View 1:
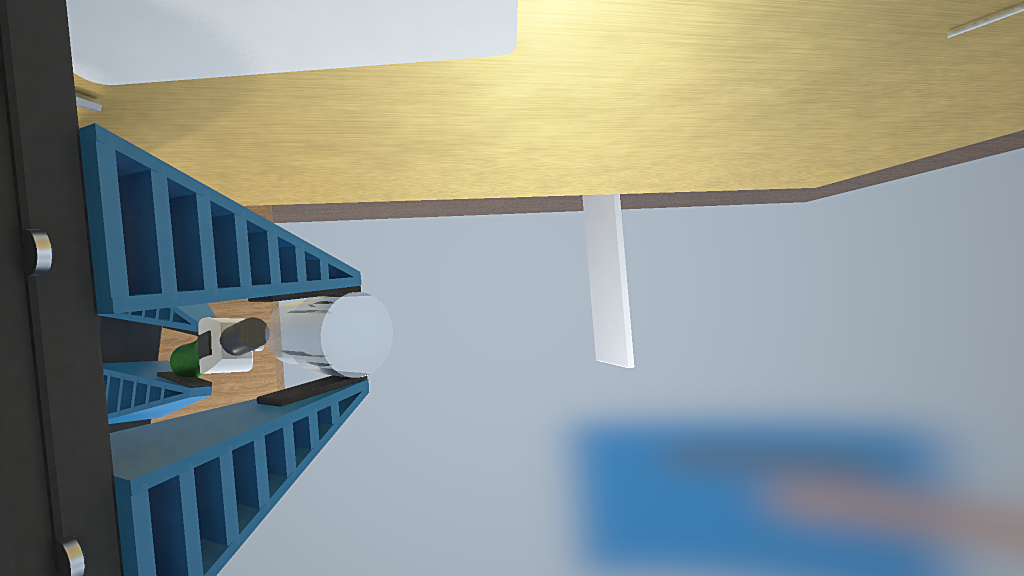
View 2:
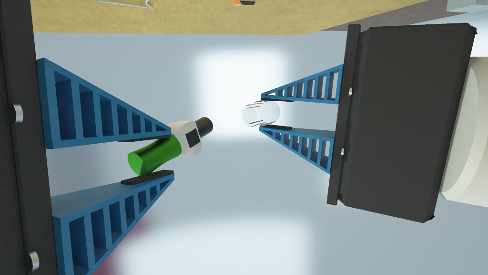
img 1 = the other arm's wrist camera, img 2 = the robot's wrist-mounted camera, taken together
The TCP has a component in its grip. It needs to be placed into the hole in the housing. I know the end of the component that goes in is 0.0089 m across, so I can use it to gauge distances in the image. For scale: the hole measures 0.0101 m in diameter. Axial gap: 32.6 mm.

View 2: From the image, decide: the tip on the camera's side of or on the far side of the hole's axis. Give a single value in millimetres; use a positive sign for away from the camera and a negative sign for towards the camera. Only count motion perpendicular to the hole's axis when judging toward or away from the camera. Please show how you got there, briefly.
View 2: tip at (206, 124), hole at (250, 115)
View 1: tip at (254, 332), hole at (295, 332)
Let g be the gap along the axis, d the offset away from view 2's camera, and s the offset downward in view 2
s ≈ -0.5 mm
In view 2 it looks 23.4 mm out along the axis: 0.56 g + 0.83 d = 23.4
In view 1 it looks 10.4 mm out along the axis: 0.49 g - 0.87 d + 0.1 s = 10.4
Solving: g = 32.5 mm, d = 6.3 mm
Answer: 6.3
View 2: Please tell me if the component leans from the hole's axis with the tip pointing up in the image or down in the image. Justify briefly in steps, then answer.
Tip at (206, 124)
30 mm back along its center line: (163, 150)
If it were straight, that would be at (159, 134)
The difference has a component of 15.8 px down in the image
At about 2.31 px/mm, that's 15.8 / 2.31 = 6.8 mm
Its back end leans asin(6.8 / 30) = 13° that way, so its tip points up in the image
Answer: up
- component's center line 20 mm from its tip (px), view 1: (222, 346)
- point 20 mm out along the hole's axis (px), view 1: (253, 331)
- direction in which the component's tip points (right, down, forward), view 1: [0.77, -0.27, -0.58]
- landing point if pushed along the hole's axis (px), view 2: (242, 116)
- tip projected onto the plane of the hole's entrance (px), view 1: (320, 334)
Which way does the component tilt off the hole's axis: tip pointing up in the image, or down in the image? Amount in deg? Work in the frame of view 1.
13° up
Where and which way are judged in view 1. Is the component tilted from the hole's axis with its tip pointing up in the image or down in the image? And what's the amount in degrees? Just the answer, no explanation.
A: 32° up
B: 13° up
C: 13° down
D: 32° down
B
